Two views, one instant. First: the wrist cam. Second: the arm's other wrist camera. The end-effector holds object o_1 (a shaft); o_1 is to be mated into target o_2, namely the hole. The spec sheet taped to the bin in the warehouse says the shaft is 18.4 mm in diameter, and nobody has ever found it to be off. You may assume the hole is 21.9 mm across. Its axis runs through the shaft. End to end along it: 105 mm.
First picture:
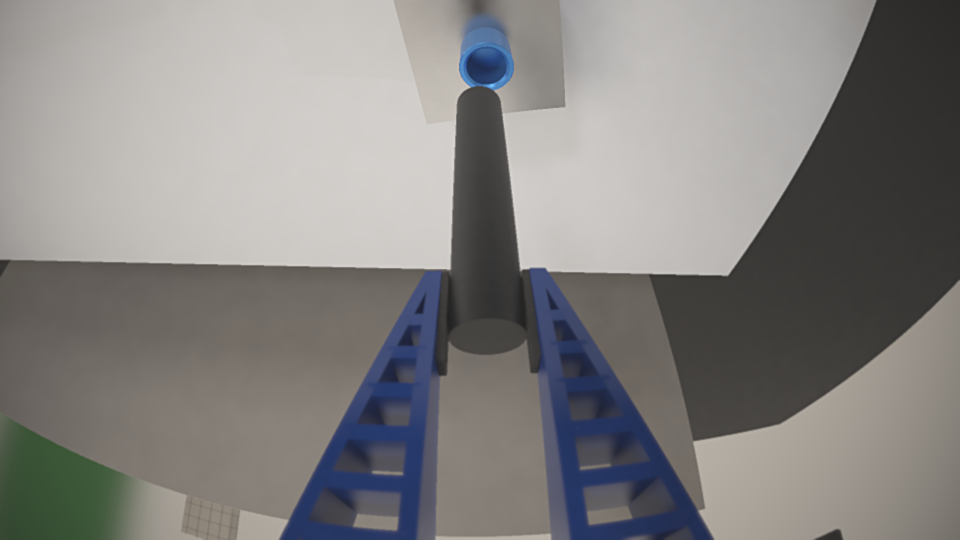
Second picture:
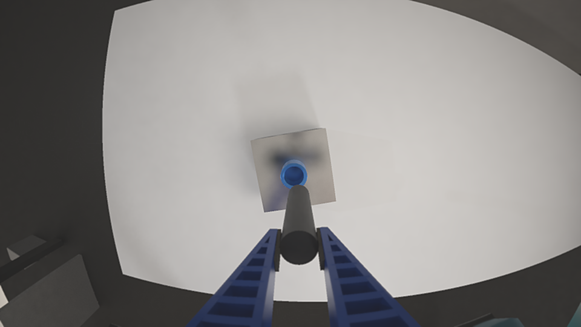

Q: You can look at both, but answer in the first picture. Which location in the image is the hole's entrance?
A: (486, 67)

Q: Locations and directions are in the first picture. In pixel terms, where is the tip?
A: (478, 105)

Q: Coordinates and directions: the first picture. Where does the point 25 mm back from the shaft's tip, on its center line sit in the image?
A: (480, 138)

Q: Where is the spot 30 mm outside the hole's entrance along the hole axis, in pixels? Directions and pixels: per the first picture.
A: (488, 91)

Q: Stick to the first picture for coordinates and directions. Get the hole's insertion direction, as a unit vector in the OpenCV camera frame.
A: [-0.01, -0.77, 0.63]

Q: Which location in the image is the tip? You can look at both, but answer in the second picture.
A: (298, 194)

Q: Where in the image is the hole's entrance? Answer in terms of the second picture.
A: (293, 176)

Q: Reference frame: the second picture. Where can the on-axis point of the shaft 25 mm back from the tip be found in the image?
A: (298, 202)

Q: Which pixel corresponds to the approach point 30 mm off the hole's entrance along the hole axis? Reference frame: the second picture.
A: (293, 182)

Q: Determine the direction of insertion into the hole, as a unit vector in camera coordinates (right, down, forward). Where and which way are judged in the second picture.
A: [0.02, -0.15, 0.99]

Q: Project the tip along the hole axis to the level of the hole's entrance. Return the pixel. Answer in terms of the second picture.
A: (298, 181)

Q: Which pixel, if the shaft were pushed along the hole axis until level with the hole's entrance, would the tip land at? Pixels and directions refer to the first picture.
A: (478, 58)

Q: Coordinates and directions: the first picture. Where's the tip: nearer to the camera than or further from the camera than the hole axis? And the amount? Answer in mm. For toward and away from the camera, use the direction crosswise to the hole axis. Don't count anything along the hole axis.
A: 5.6 mm nearer

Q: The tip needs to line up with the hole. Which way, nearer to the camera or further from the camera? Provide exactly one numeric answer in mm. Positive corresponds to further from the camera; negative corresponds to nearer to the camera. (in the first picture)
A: 5.6

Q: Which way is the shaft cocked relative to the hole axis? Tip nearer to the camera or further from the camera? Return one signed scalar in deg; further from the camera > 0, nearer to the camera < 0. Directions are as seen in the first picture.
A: -2.0

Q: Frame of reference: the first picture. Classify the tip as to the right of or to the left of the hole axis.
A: left

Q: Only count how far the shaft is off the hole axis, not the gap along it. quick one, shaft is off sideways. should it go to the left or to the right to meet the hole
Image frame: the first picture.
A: to the right

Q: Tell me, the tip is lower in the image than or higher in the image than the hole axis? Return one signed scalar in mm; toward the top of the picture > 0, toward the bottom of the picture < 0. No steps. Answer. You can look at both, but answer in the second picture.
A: -5.4

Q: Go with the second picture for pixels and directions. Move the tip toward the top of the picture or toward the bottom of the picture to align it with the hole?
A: up

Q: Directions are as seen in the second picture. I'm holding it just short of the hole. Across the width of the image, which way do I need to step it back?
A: To the left.

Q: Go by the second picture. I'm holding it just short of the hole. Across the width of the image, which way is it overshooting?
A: To the right.
